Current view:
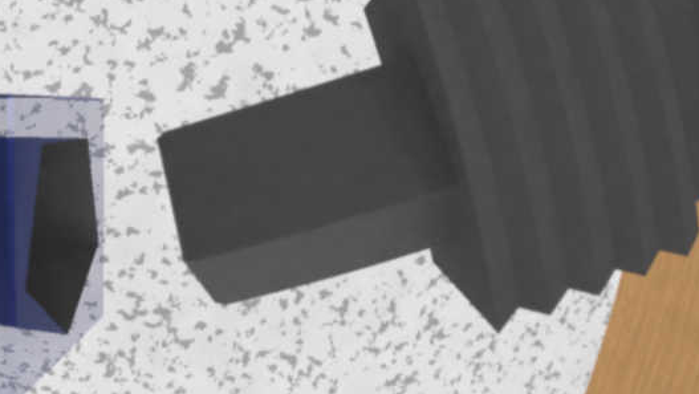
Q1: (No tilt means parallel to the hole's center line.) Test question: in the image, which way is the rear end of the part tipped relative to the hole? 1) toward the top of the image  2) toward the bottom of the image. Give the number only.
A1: 1

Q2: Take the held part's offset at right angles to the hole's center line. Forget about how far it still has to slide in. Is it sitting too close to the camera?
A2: No

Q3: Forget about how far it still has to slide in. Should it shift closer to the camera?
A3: Yes

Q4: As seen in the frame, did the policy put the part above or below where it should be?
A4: Above
